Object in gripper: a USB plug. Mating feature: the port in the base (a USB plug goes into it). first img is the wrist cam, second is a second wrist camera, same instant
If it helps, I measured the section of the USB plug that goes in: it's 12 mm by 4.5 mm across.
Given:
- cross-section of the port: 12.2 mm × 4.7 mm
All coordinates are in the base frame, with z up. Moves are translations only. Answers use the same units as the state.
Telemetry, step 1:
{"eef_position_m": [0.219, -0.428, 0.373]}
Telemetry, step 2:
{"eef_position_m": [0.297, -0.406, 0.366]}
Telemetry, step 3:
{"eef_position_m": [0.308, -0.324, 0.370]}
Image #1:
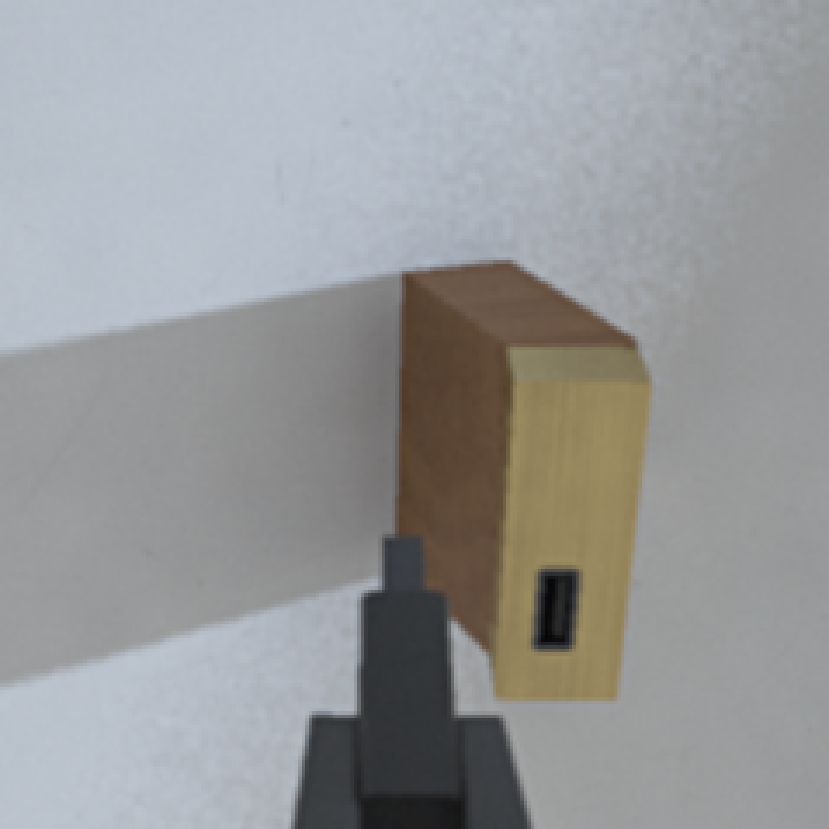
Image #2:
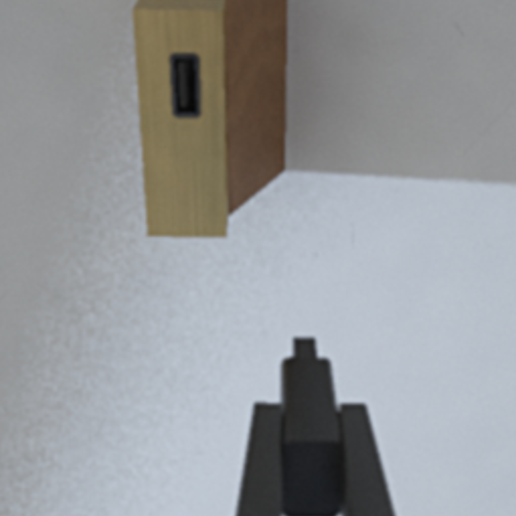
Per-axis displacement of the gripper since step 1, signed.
[0.089, 0.104, -0.003]
